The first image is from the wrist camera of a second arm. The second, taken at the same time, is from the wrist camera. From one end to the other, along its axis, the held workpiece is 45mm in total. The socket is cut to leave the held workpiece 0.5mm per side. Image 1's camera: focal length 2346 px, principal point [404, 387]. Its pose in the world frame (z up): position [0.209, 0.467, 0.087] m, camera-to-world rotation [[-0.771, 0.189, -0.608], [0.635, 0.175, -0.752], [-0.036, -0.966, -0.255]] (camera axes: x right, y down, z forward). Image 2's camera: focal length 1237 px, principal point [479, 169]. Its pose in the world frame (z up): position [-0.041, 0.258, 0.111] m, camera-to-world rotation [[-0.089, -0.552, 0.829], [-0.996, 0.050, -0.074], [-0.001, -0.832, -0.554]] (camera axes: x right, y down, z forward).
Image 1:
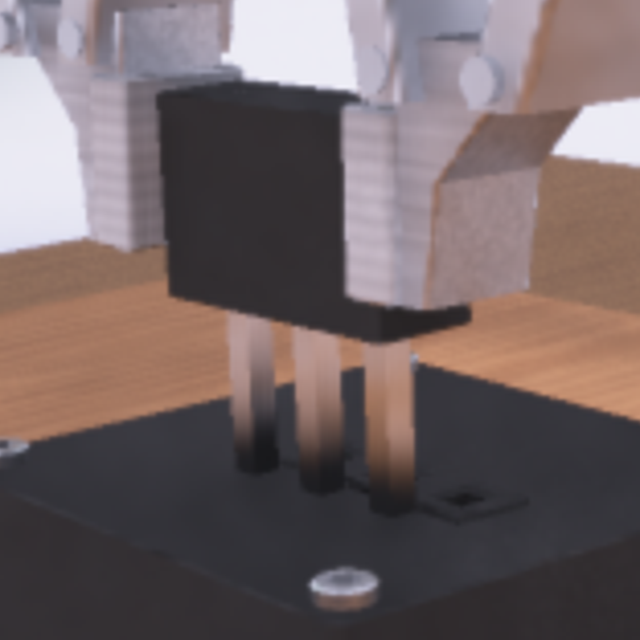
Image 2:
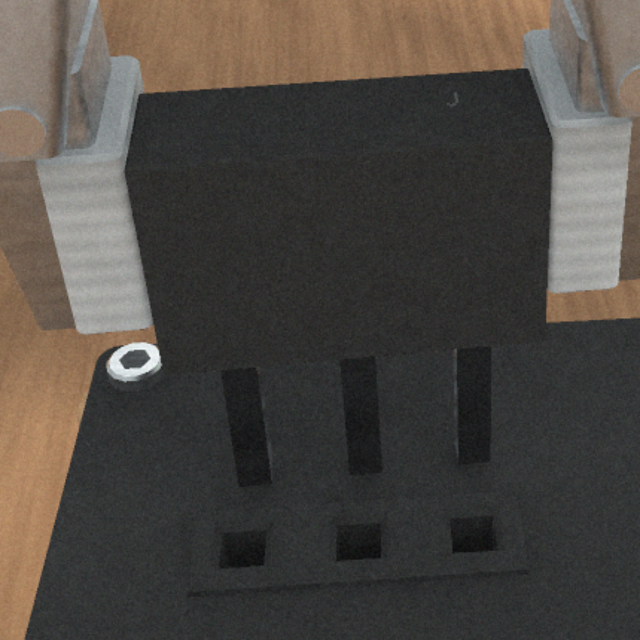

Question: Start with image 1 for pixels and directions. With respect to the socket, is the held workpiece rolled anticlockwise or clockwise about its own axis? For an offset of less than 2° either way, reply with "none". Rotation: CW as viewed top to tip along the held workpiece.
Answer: anticlockwise

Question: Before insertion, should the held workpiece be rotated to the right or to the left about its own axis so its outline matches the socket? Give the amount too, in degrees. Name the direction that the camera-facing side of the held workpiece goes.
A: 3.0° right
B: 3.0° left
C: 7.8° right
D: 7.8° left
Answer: B

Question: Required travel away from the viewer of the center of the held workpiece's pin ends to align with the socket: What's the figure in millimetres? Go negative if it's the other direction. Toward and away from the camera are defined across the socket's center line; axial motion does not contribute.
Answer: 5.6

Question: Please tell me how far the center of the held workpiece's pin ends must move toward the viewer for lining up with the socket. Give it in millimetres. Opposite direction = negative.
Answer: -5.6
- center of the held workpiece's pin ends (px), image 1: [323, 489]
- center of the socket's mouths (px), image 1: [397, 473]
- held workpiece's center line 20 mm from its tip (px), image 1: [315, 319]
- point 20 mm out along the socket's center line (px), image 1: [390, 306]
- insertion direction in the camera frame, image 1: [0.04, 0.97, 0.26]
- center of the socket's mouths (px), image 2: [358, 537]
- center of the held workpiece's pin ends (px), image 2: [365, 462]
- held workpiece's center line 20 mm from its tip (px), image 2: [355, 324]
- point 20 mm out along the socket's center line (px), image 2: [346, 396]
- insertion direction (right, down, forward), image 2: [0.00, 0.83, 0.55]
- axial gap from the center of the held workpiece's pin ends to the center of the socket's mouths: 0.2 mm
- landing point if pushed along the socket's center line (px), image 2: [365, 463]
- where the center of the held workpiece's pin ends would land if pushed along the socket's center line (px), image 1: [323, 491]

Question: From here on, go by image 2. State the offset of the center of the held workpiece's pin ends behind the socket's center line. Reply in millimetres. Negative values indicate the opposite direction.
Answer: 10.2
